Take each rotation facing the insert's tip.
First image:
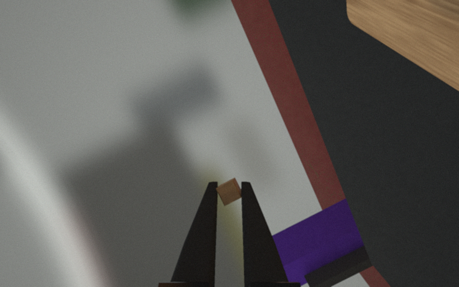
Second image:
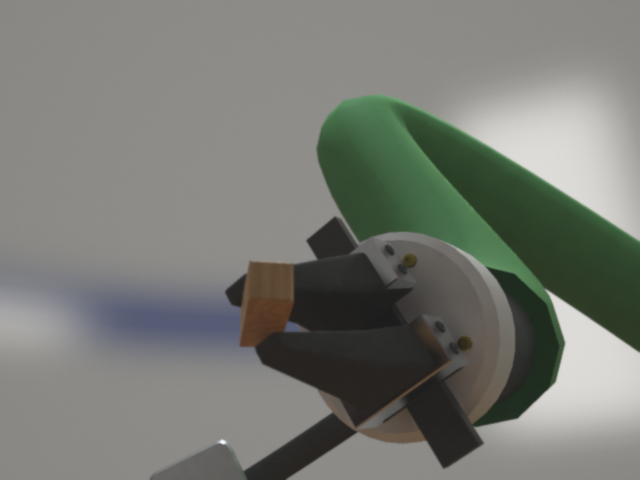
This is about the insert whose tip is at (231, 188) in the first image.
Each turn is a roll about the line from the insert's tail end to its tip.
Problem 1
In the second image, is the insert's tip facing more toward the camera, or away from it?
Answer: Toward
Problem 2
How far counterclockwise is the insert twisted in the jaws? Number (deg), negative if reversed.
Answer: -27
